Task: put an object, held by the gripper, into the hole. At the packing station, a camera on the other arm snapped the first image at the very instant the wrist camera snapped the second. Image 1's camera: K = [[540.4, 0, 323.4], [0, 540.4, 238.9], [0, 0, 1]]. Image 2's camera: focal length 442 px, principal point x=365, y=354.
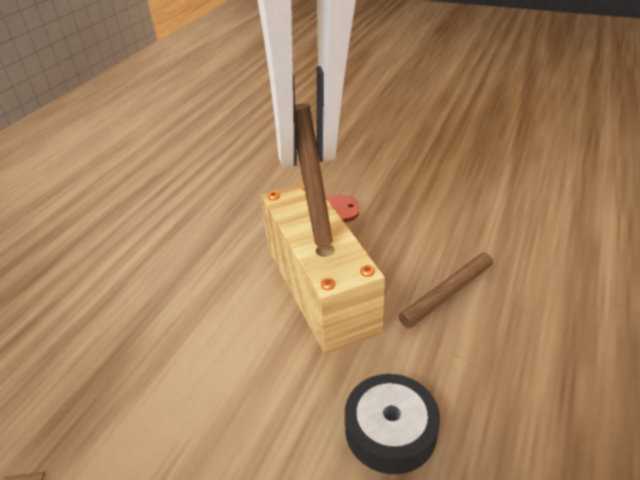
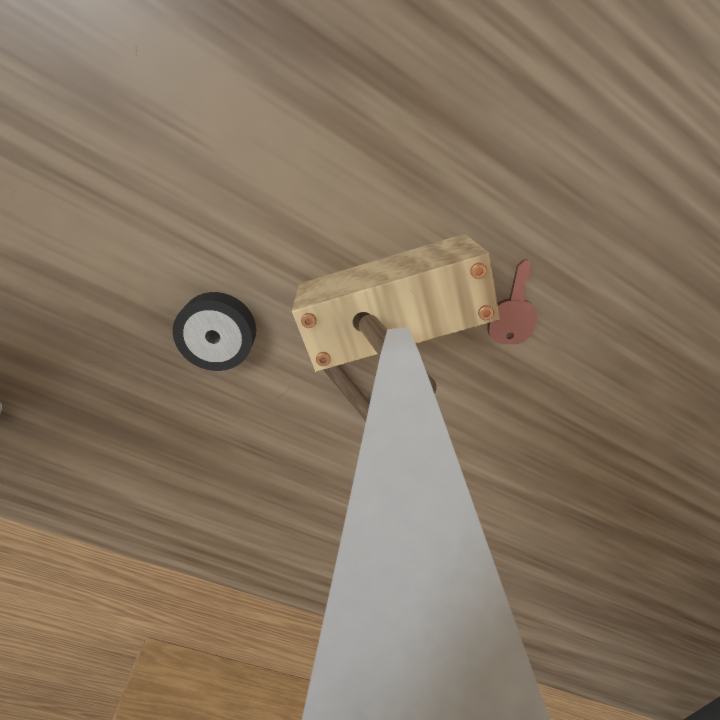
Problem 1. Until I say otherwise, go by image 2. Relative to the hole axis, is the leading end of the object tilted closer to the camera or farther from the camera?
farther
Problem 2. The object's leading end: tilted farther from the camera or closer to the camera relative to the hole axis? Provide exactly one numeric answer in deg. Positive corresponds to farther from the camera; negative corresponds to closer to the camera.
4
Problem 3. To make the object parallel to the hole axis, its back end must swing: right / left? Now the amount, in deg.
11° left
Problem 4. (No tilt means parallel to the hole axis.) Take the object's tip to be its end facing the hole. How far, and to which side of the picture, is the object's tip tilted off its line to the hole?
11° to the left
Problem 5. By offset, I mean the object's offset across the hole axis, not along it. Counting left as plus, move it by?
2.1 mm
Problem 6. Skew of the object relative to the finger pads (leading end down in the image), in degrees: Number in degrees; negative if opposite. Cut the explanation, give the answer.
6
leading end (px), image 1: x=323, y=242
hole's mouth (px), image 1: x=325, y=250
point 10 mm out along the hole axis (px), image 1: x=324, y=233
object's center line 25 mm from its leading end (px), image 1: x=314, y=193
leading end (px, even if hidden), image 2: x=368, y=324
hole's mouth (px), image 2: x=363, y=321
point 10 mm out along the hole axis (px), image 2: x=364, y=331
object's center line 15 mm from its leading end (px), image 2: x=378, y=335
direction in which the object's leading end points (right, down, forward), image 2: [-0.23, -0.35, 0.91]
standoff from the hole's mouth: 3.1 mm
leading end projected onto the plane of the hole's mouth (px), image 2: x=368, y=321
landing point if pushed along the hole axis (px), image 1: x=324, y=247
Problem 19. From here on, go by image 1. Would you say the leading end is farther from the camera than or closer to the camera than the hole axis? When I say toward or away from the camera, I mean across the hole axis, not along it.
farther
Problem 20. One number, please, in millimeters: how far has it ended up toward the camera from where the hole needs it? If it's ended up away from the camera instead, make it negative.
-2.1 mm
